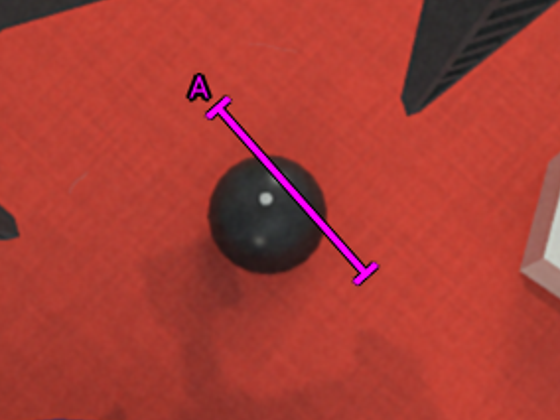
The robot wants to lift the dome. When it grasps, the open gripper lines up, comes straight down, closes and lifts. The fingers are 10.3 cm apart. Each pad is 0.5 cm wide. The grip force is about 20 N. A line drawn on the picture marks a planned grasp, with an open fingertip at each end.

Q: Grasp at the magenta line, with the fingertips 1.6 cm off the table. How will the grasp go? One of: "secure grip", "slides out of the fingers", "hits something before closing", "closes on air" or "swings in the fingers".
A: slides out of the fingers
